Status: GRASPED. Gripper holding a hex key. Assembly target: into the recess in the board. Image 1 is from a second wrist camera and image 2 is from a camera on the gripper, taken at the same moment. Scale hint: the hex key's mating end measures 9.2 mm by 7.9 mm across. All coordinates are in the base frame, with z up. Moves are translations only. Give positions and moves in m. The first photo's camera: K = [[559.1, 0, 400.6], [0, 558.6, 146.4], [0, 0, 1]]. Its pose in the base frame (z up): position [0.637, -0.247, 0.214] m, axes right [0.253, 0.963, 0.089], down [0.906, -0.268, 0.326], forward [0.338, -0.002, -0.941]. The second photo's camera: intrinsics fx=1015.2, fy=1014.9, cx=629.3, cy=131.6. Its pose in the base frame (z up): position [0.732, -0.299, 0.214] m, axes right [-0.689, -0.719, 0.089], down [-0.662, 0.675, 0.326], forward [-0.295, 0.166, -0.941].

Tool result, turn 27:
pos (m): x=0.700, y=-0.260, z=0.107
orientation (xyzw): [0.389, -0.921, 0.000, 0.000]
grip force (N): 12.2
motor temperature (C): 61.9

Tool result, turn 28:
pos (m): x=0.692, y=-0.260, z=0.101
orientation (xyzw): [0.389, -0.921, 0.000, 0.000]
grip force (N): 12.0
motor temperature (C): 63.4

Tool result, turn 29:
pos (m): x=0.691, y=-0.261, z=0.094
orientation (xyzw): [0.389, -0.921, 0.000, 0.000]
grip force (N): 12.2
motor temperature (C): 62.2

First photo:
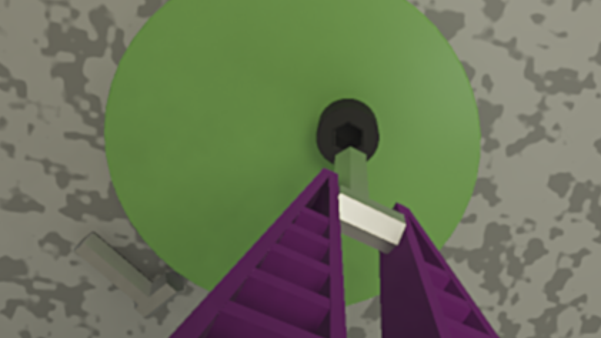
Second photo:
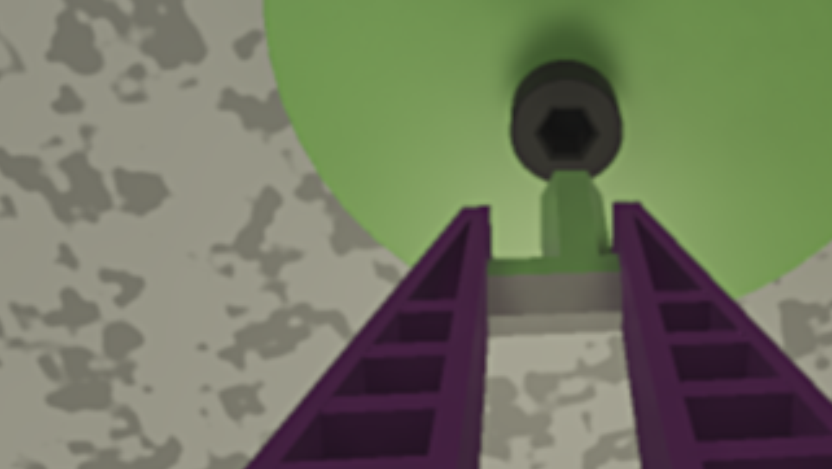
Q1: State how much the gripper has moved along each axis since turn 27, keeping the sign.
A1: x=-0.009, y=-0.001, z=-0.013
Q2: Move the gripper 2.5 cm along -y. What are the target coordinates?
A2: x=0.691, y=-0.286, z=0.094
